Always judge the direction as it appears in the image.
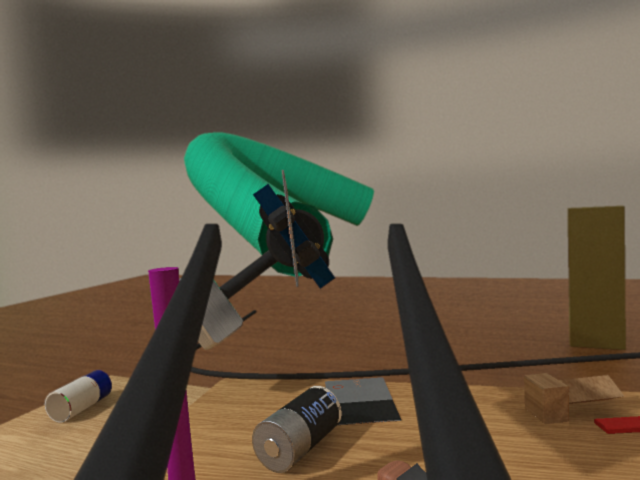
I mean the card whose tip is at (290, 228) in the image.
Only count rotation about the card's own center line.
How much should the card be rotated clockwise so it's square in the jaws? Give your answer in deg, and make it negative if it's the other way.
-28
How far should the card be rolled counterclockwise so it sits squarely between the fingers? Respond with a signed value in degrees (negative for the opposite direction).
28
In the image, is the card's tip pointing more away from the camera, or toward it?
toward
